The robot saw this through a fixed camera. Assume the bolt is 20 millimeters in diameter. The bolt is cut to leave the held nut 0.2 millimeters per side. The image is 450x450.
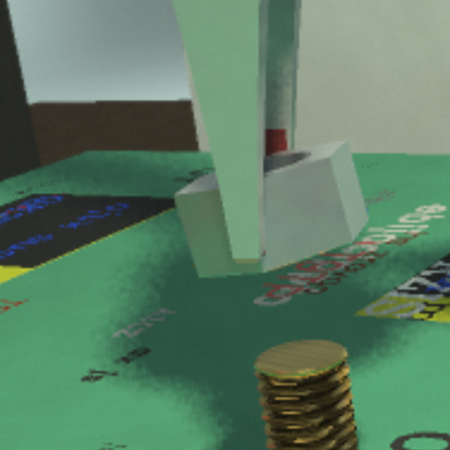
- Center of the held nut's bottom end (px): (285, 249)
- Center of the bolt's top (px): (300, 354)
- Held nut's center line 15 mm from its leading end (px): (264, 177)
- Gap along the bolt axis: 22.6 mm
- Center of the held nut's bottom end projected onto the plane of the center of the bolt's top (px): (300, 354)
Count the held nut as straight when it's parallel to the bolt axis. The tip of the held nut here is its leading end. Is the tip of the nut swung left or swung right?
It's swung right.
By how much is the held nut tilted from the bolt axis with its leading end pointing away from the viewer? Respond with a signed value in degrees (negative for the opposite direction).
-5
